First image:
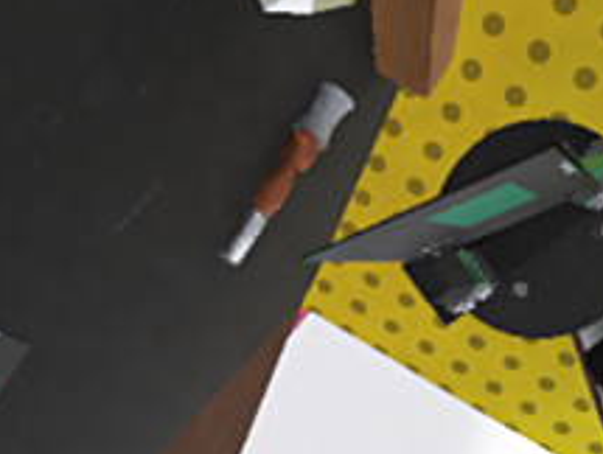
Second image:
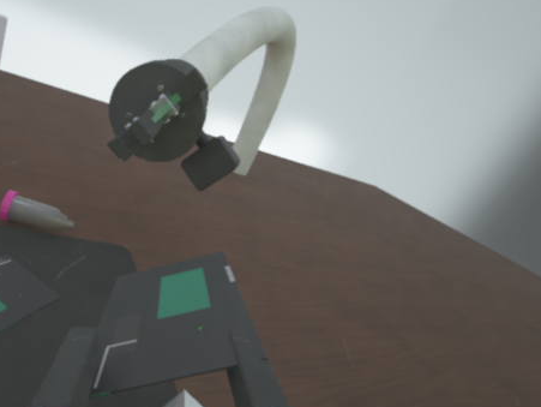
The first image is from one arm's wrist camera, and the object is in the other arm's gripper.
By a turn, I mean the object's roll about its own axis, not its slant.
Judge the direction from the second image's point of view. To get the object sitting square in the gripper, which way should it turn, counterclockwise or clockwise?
Clockwise
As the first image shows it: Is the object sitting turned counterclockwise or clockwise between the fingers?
Clockwise
